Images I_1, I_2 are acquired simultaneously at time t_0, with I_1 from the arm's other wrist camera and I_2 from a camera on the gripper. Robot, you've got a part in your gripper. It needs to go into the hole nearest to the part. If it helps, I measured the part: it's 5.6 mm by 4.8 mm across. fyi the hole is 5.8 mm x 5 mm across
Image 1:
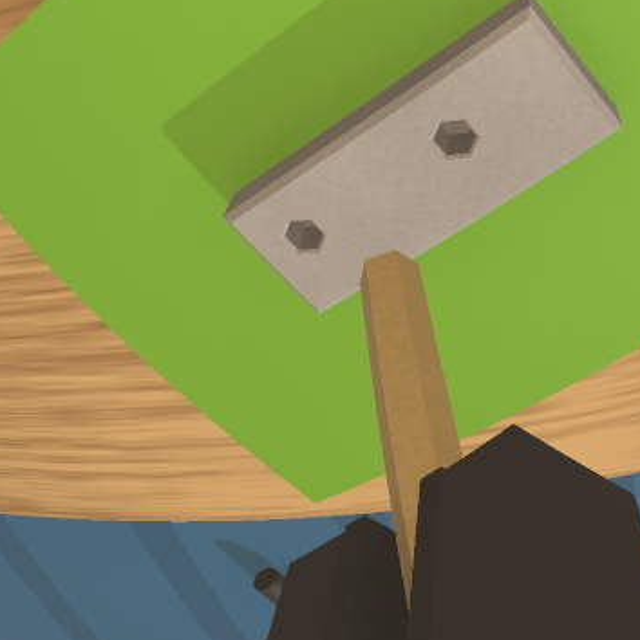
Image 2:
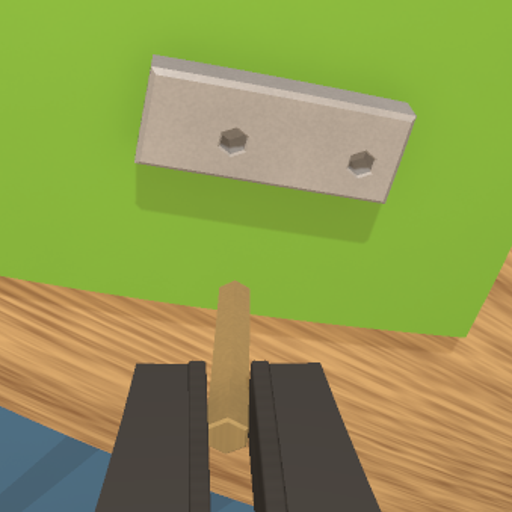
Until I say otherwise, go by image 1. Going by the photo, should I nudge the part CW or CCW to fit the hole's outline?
Nudge it 10° CW.
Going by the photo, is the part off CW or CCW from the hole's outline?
It's off 10° CCW.
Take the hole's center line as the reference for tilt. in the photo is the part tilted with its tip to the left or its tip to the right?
left
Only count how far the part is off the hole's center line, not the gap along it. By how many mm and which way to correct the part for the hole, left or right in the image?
5.1 mm right
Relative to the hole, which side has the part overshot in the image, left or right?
Left
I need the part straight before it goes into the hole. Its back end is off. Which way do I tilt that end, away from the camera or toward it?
Toward the camera.
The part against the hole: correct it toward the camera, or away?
away
